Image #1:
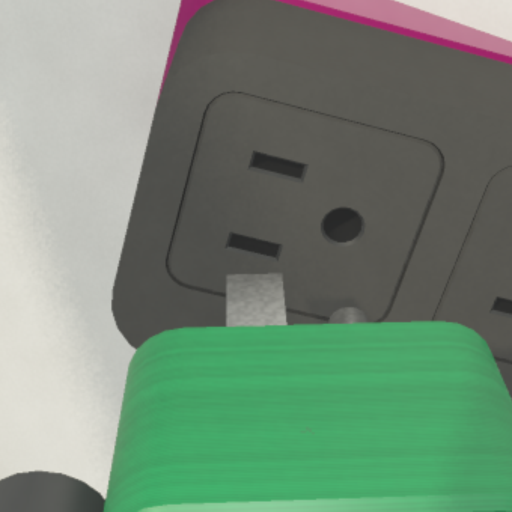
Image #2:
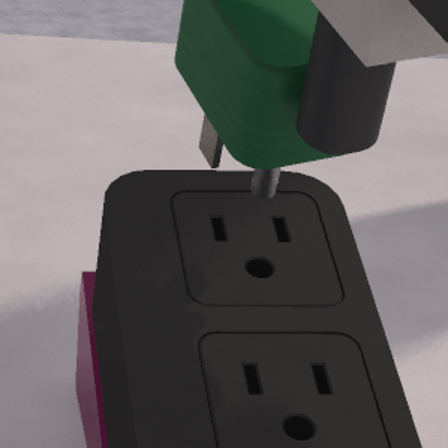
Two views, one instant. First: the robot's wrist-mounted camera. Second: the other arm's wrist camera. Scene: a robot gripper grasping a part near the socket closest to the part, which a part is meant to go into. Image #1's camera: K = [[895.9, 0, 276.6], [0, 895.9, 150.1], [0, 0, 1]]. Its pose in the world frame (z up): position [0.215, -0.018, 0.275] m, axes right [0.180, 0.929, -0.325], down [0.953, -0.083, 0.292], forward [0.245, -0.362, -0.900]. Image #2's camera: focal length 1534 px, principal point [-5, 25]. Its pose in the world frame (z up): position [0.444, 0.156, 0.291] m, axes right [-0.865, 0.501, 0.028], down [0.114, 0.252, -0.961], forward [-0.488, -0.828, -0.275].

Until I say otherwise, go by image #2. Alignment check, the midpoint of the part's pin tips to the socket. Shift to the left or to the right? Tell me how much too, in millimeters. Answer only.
Right, 3.6 mm

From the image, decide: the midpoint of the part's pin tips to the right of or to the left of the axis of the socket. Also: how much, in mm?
Left, 3.6 mm

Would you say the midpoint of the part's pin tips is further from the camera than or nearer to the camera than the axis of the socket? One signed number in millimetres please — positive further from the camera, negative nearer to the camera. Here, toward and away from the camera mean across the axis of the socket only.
-1.2

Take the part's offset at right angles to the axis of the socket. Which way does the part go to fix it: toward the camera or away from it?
Away from the camera, 1.2 mm.

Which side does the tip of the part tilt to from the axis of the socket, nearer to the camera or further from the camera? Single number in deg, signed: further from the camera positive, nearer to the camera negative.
+2

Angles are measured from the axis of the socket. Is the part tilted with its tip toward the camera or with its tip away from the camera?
It's tilted 2° with its tip away from the camera.

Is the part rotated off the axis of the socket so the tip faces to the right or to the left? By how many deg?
Left, 1°

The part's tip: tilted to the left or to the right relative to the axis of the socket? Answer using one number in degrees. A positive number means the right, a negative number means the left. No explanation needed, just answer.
-1

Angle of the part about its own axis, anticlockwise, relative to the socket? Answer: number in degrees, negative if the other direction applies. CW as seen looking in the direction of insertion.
+15

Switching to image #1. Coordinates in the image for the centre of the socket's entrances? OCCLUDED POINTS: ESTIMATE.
[301, 216]

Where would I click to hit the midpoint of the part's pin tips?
[298, 322]

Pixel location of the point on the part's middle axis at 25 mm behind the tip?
[316, 478]

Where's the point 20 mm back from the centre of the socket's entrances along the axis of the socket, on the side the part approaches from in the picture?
[306, 296]

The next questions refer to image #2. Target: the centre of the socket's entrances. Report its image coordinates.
[254, 246]

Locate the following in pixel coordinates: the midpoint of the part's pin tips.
[249, 170]

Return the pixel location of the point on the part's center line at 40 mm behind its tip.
[284, 4]

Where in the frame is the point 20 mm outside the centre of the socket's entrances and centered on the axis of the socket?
[269, 169]

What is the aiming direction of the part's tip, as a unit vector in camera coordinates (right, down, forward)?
[-0.05, 0.79, 0.62]

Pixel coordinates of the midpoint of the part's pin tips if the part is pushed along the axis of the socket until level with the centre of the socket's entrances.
[235, 246]

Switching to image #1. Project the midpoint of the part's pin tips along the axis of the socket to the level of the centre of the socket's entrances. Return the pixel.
[295, 240]

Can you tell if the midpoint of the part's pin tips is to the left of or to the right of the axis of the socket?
Left
